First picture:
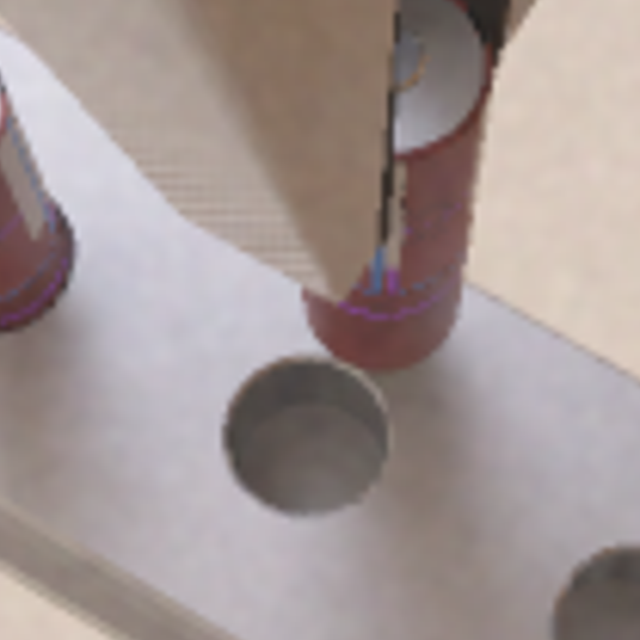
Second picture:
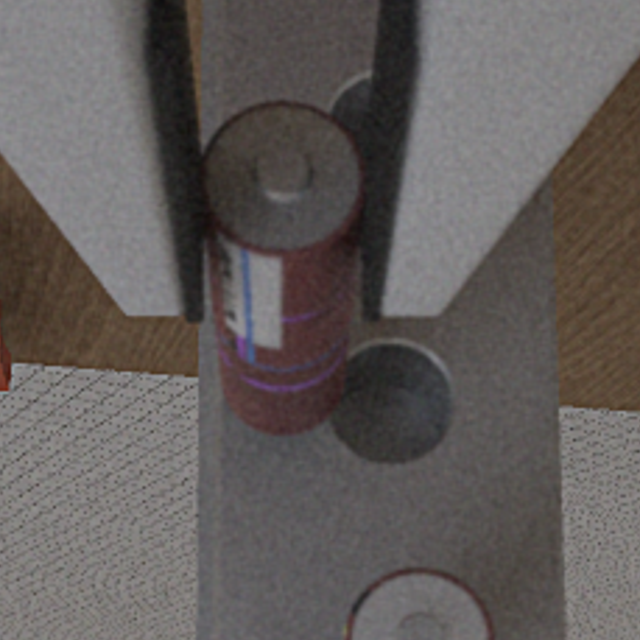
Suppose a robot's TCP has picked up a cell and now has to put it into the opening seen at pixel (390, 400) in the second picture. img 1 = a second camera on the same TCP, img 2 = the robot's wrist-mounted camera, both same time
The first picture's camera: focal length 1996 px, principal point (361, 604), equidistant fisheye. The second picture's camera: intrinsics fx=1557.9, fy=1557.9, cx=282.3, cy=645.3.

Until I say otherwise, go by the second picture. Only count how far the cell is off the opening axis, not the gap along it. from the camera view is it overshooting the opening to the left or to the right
to the left
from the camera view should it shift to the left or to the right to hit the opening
to the right
